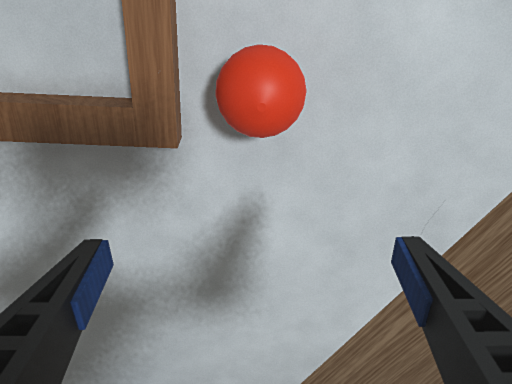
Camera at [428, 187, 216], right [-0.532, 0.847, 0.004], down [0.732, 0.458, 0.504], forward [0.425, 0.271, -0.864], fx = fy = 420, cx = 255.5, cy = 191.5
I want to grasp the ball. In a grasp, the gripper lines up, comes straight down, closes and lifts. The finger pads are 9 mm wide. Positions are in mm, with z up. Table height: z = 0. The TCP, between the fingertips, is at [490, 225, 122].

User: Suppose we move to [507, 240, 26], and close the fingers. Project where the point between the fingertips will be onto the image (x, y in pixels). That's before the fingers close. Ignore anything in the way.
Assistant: [260, 166]

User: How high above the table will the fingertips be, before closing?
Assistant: 26 mm

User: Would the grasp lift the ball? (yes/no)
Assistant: no

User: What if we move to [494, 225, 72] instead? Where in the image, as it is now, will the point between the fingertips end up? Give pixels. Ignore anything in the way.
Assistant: [247, 175]

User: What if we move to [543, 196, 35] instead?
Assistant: [146, 187]

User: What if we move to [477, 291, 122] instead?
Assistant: [456, 310]

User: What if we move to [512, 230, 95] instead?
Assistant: [231, 248]
